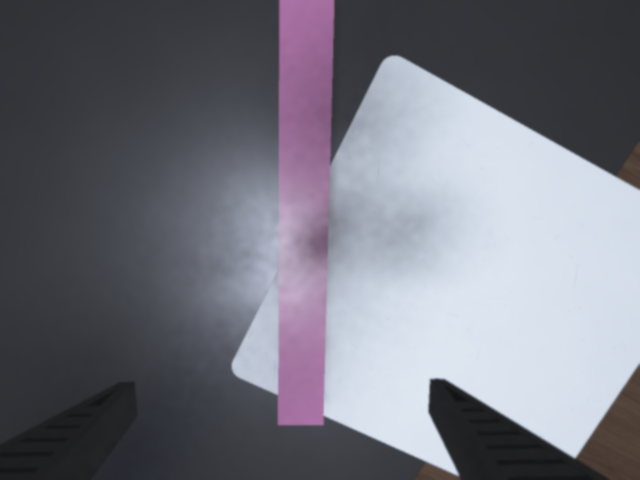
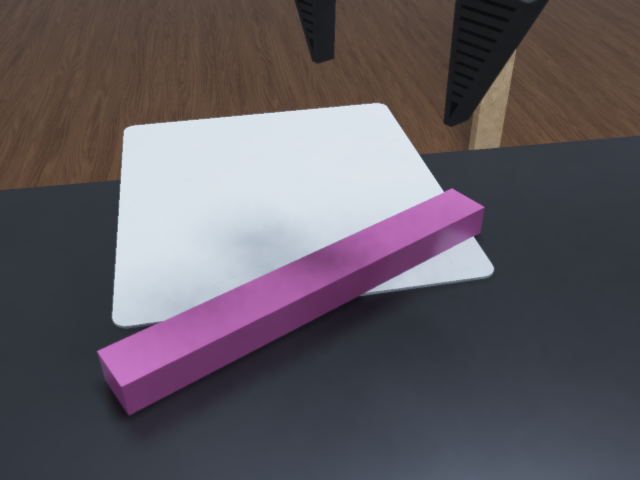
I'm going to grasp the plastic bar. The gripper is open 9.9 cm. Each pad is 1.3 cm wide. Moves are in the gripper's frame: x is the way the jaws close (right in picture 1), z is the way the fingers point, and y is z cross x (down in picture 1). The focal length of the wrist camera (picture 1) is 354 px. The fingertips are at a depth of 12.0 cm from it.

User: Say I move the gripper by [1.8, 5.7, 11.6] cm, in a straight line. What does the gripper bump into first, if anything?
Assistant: Nothing
